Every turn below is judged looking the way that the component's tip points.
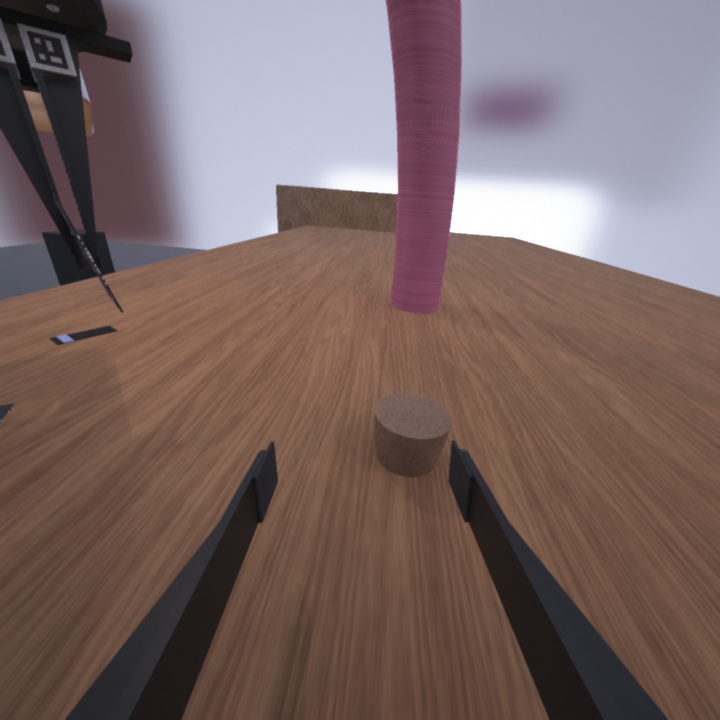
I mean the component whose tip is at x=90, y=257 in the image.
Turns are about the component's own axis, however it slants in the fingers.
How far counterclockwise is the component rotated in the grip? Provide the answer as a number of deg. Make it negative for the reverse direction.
-12

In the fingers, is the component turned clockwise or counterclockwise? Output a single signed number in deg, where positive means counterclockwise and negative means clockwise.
-12
